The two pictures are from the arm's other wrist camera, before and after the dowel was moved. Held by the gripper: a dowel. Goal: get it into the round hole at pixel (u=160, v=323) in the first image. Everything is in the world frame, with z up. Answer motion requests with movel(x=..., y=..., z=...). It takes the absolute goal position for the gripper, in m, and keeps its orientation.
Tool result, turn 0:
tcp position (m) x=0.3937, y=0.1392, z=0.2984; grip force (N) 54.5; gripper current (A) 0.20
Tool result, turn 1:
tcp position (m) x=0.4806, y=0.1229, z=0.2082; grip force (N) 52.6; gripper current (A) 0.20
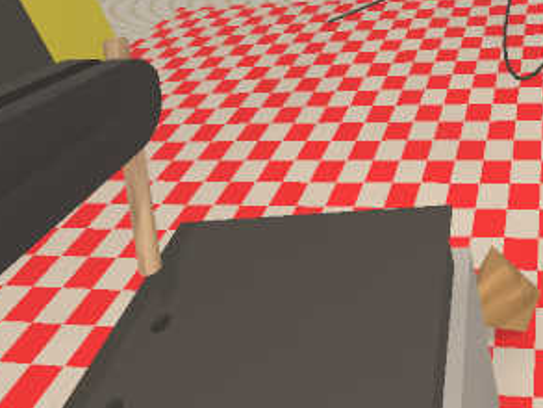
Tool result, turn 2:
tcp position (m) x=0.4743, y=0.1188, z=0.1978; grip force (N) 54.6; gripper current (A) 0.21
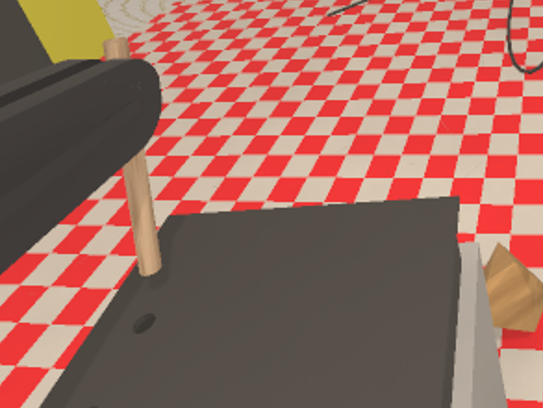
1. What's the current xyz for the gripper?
x=0.4743, y=0.1188, z=0.1978
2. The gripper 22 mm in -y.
movel(x=0.4743, y=0.0968, z=0.1978)
